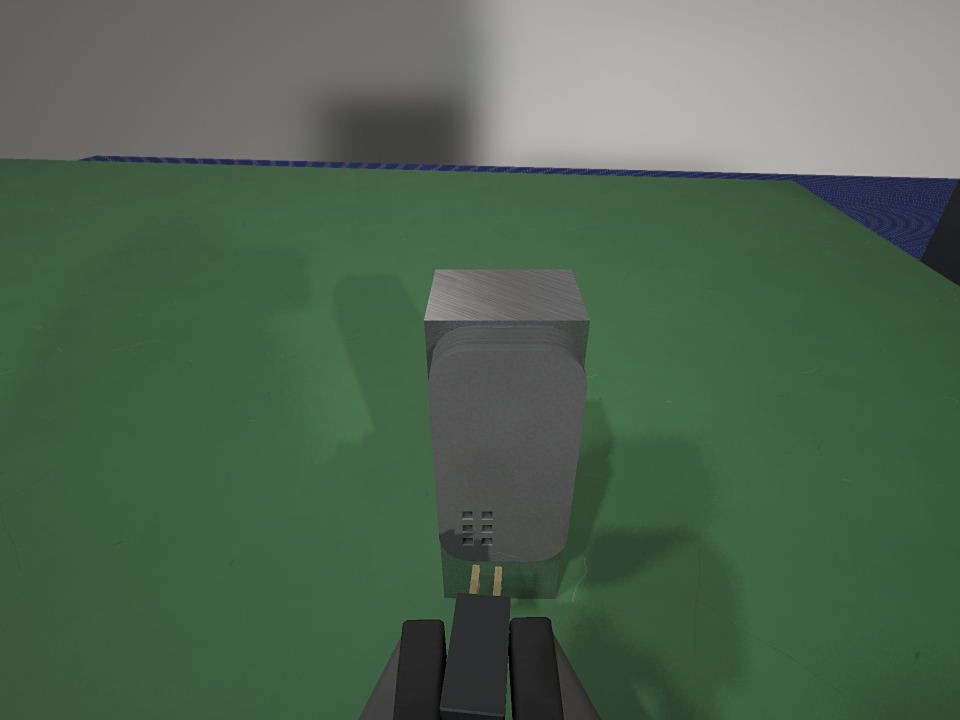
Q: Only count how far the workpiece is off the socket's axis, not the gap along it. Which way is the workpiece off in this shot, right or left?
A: It's off to the right.

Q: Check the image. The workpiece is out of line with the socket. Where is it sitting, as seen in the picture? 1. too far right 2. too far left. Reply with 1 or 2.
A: 1

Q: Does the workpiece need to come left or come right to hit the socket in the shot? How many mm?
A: Left, 2.5 mm

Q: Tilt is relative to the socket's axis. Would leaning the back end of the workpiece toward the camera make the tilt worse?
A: Yes

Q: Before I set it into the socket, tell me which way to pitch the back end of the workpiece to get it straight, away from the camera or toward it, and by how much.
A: Away from the camera by 3°

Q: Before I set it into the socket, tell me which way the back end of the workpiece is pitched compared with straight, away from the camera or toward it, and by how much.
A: Toward the camera by 3°

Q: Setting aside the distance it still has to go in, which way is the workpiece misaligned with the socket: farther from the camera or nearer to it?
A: Nearer

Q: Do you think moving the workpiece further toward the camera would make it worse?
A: Yes

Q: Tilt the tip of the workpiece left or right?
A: Left

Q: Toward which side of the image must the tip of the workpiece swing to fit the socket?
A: Left
